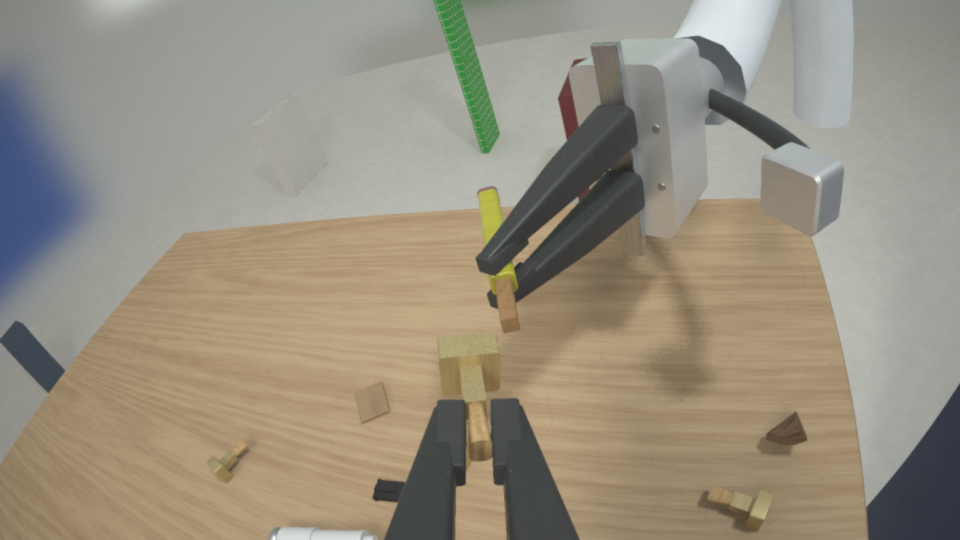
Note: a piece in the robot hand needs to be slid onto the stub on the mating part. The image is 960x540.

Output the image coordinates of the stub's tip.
(510, 325)
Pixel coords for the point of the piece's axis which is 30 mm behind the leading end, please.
(479, 438)
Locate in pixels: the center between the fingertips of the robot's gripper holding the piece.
(478, 409)
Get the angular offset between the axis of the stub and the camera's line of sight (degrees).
41 degrees
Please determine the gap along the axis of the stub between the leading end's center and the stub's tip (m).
0.024 m
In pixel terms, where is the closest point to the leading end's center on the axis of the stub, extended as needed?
(518, 374)
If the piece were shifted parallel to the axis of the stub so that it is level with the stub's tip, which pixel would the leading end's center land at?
(464, 304)
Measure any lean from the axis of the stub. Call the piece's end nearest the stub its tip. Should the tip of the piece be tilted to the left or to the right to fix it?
The tip should be tilted to the right.
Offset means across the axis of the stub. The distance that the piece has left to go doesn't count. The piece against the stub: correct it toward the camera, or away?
away
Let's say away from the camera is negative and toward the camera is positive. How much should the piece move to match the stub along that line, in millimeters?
-12 mm
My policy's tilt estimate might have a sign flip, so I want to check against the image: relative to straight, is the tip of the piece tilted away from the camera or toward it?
The tip is tilted toward the camera.
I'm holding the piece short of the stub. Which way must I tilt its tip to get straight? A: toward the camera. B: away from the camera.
B
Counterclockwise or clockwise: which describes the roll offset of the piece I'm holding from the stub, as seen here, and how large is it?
Clockwise, 14°.
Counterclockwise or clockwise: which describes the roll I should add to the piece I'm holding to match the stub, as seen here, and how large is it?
Counterclockwise, 14°.
